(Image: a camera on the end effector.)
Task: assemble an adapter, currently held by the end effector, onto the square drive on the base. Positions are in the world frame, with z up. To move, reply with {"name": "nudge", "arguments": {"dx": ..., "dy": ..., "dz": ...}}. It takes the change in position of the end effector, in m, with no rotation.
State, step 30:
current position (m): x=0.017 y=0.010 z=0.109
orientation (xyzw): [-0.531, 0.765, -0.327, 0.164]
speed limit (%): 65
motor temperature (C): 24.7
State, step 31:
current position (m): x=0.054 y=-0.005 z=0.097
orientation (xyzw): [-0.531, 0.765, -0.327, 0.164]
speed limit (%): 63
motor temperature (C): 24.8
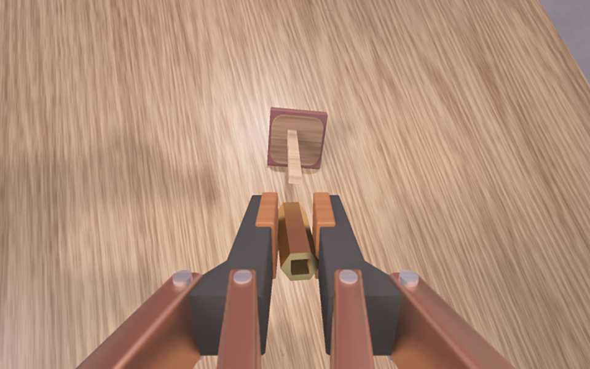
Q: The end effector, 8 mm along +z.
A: {"name": "nudge", "arguments": {"dx": 0.000, "dy": 0.000, "dz": 0.008}}
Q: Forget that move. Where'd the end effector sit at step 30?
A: x=0.017 y=0.010 z=0.109
